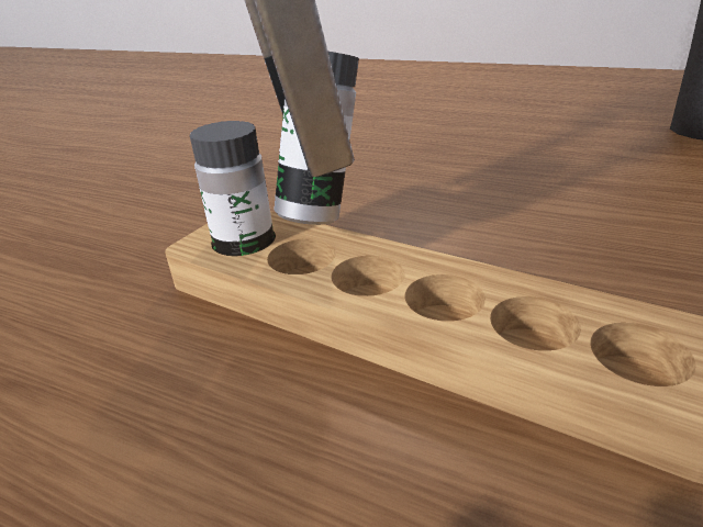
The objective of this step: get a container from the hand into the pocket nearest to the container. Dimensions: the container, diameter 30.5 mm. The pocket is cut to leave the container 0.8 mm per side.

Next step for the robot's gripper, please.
Swing the container's upper end 13° left and 13° toward the camera, pivoting on its lower end. Move the container 4 mm left and 9 mm toward the camera. Then guide it straight in.
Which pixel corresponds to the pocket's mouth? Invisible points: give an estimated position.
(301, 255)
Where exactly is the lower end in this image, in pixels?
(306, 217)
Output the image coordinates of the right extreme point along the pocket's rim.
(335, 251)
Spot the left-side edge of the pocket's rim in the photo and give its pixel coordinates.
(267, 259)
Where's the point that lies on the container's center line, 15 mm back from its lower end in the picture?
(310, 185)
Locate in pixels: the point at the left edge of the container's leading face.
(278, 213)
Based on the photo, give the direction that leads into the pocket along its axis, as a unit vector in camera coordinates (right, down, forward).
[0.06, 0.84, 0.53]
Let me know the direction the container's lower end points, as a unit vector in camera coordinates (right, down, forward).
[-0.14, 0.94, 0.31]
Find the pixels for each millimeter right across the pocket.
2.1
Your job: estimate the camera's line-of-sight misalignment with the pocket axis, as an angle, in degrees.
59°
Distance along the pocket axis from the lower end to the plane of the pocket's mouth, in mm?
15 mm
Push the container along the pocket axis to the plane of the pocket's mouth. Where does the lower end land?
(309, 245)
